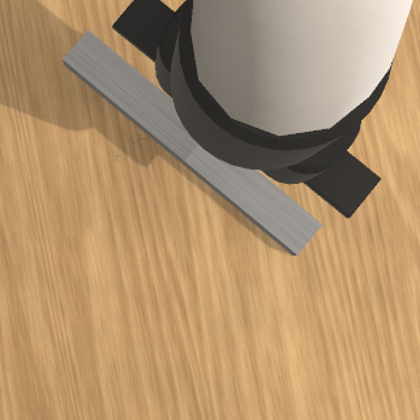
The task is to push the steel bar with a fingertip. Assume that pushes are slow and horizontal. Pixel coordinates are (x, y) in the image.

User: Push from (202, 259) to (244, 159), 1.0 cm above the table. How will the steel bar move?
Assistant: It slides, and turns counterclockwise by about 15° (seen from above).
